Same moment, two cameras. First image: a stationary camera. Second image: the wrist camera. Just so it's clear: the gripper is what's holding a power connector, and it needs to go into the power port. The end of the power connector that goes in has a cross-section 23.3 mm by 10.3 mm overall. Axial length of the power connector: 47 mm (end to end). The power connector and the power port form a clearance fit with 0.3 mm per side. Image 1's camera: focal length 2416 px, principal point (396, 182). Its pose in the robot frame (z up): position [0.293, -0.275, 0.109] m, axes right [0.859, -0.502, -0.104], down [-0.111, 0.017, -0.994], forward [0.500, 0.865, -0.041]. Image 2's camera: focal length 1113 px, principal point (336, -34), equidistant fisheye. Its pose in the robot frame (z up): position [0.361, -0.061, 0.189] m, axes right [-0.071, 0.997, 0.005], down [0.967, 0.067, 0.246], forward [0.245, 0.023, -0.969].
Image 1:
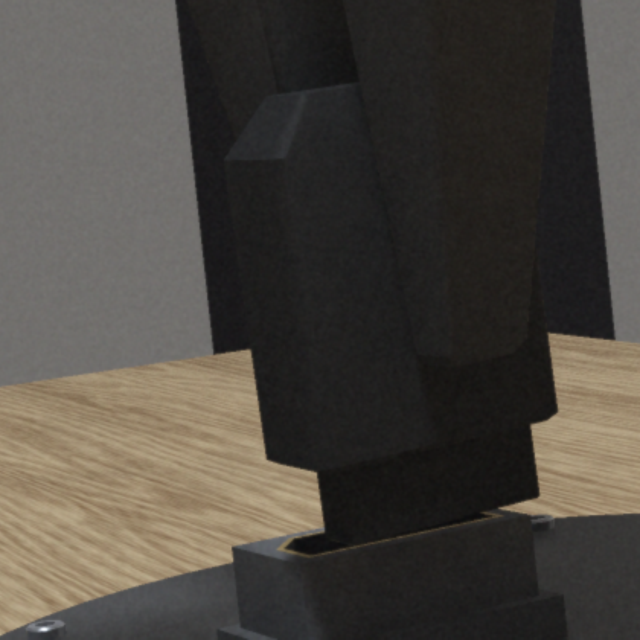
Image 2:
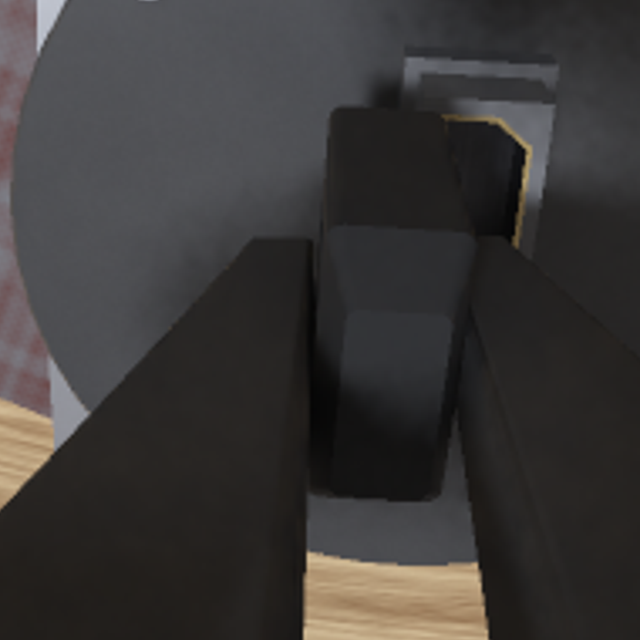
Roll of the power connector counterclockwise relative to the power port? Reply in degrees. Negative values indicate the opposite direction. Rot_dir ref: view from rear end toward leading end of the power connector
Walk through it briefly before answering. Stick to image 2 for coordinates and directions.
Across its leading end, its midline runs from (334, 196) to (416, 201)
Matched to the power port, that would run from (334, 196) to (416, 201)
So it's rolled about 0°
Final answer: 0
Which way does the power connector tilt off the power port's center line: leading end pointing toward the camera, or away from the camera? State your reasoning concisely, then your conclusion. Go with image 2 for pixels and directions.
If it were straight, the power connector would be seen about 26° from end-on
It's seen about 24° from end-on
Its rear end leans 26 - 24 = 2° toward the camera, so its leading end points away from the camera
Final answer: Away
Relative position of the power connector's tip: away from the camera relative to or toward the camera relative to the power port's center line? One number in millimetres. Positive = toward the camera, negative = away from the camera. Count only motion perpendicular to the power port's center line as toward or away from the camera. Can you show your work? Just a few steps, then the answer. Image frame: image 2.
Image 2: leading end at (375, 198), power port at (477, 206)
Image 1: leading end at (424, 516), power port at (381, 530)
Let g be the gap along the axis, d the offset away from image 2's camera, and s the offset to the right in image 2
s ≈ -12.6 mm
In image 2 it looks -4.3 mm out along the axis: 0.46 g + 0.88 d + 0.08 s = -4.3
In image 1 it looks 1.0 mm out along the axis: 0.98 g + 0.13 d + 0.13 s = 1.0
Solving: g = 3.4 mm, d = -5.5 mm
Final answer: 5.5
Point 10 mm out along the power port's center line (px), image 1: (371, 443)
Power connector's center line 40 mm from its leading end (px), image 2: (386, 368)
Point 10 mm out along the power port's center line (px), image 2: (487, 242)
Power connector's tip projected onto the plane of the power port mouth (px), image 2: (374, 187)
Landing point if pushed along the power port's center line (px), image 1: (427, 547)
